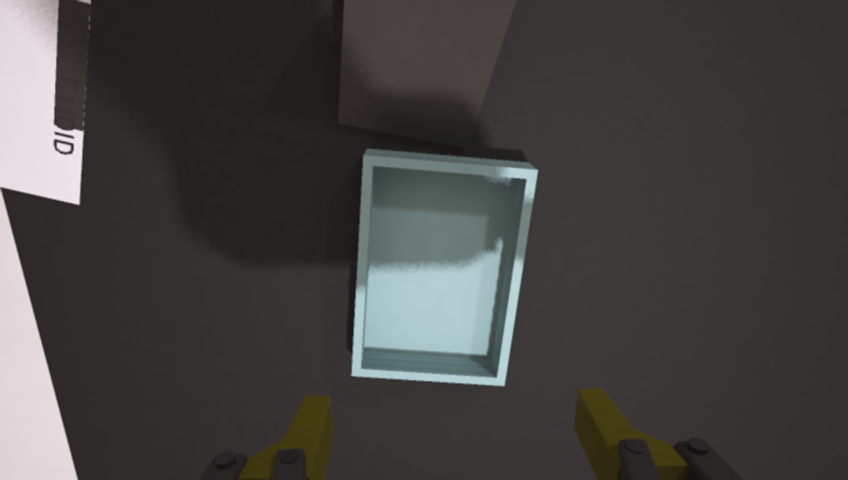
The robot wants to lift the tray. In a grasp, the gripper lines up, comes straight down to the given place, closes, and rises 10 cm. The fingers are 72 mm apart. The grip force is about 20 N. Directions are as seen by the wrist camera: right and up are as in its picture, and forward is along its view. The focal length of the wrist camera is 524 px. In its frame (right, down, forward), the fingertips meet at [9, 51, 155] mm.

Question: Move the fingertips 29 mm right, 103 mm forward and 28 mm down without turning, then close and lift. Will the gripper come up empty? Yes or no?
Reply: Yes

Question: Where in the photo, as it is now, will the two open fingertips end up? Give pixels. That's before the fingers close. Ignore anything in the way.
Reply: [428, 402] and [574, 398]

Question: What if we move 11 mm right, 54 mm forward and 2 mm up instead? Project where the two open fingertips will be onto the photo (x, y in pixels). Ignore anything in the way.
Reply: [383, 365] and [564, 360]
